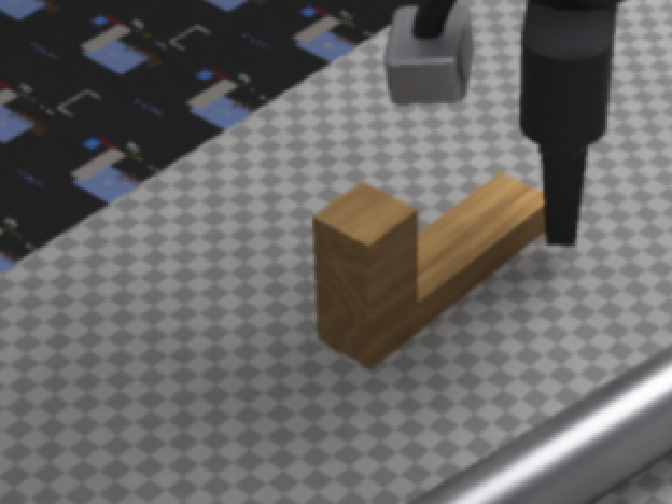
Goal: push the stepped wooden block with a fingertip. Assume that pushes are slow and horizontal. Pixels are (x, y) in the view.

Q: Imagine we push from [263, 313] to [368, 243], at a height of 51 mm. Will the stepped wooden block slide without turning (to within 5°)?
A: Yes
